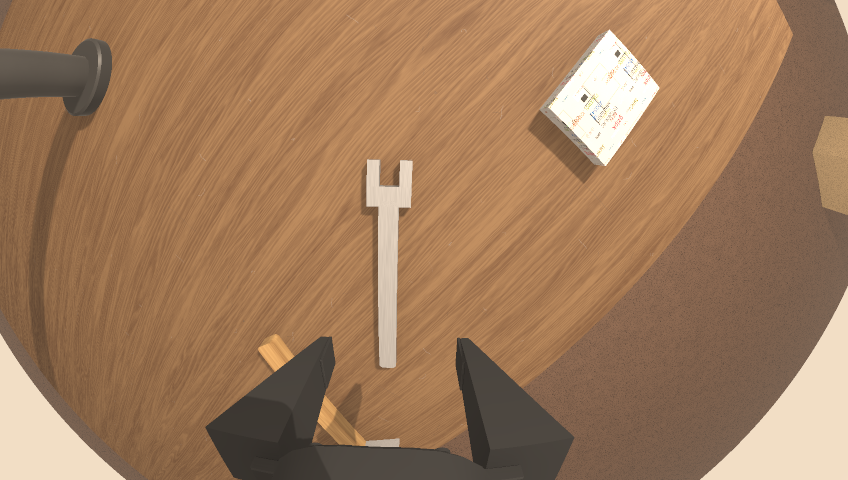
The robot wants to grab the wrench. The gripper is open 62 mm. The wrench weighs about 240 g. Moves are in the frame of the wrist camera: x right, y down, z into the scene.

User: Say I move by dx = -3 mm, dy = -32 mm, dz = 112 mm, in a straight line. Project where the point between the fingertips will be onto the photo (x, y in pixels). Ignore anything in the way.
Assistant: (401, 268)

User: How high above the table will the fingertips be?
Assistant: 6 mm

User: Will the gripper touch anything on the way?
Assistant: No
